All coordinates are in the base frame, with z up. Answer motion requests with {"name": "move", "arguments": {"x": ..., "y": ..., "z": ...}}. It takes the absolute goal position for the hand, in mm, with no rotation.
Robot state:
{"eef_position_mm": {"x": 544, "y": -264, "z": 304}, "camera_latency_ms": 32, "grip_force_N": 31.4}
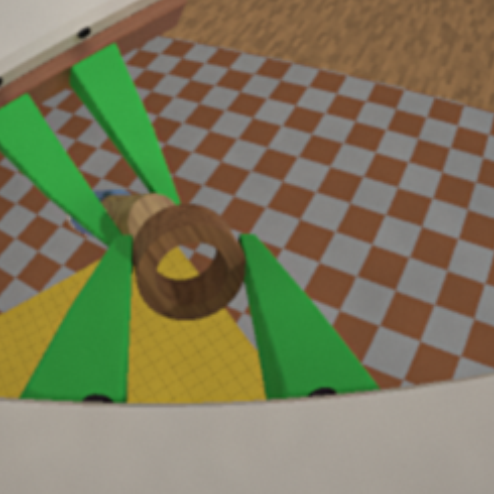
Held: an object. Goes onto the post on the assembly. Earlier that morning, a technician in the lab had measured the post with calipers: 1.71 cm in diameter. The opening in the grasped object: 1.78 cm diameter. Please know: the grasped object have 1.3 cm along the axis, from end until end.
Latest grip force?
31.4 N

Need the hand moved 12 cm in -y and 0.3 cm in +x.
{"name": "move", "arguments": {"x": 547, "y": -384, "z": 304}}
